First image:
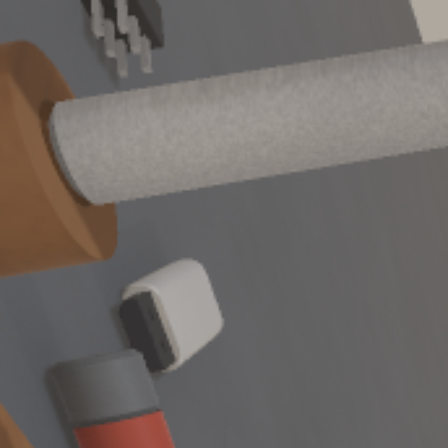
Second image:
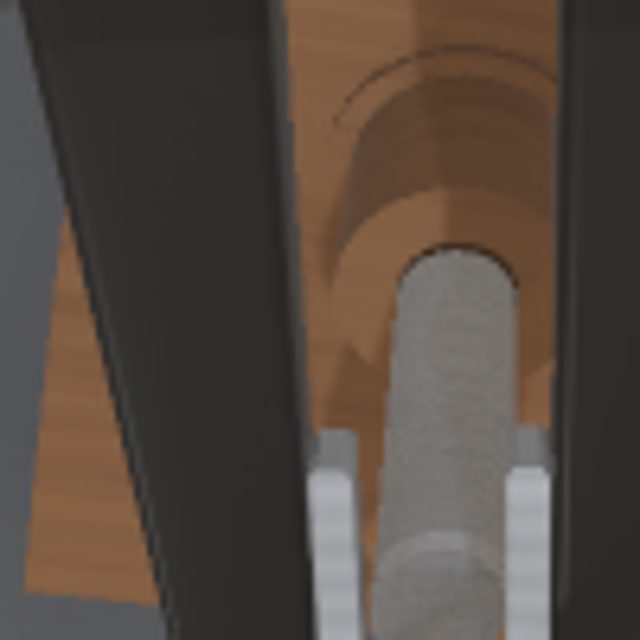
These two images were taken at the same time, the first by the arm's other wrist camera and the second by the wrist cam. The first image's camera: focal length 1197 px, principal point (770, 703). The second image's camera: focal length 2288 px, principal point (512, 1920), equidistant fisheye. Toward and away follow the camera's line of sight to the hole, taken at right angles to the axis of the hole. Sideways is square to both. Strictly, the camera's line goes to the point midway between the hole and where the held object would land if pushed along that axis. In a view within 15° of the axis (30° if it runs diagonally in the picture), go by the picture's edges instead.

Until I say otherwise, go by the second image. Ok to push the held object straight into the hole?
Yes. It's lined up and straight, so push it straight in.
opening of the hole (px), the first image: (67, 154)
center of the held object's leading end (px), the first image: (69, 155)
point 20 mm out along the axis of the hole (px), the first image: (293, 117)
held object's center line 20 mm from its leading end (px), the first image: (295, 118)
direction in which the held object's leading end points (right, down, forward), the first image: [-0.97, 0.21, -0.08]
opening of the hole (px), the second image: (458, 293)
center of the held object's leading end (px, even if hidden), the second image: (456, 295)
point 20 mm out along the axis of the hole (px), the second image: (453, 418)
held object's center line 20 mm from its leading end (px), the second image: (450, 419)
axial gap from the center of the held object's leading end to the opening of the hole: 0.000 m
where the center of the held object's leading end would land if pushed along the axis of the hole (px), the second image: (456, 294)
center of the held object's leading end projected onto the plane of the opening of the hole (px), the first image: (67, 156)
